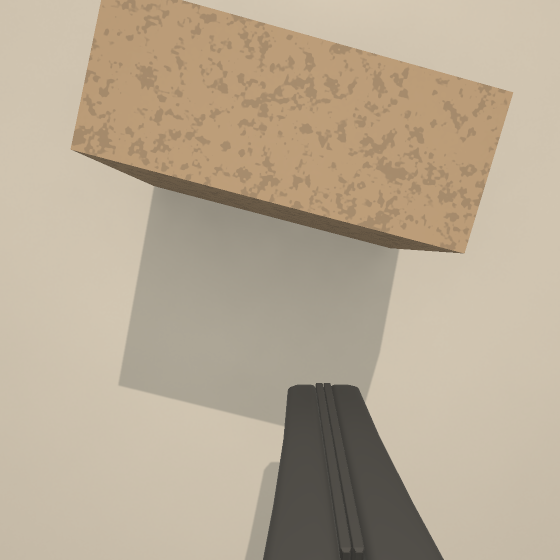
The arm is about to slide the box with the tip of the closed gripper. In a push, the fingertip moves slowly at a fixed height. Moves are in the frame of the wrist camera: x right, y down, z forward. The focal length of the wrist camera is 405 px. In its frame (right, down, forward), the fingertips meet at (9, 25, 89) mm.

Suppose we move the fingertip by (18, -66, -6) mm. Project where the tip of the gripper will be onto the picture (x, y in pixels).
(411, 83)

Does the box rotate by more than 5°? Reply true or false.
true
